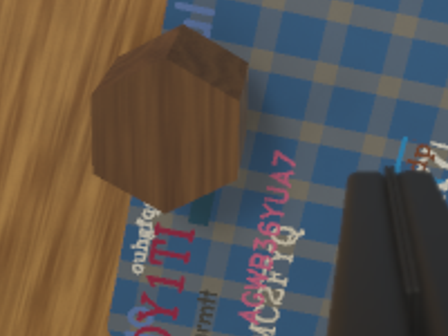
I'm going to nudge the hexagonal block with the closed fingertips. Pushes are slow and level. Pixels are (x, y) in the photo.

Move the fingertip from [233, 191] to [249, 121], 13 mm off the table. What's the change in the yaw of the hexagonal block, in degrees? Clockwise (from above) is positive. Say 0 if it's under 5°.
-27
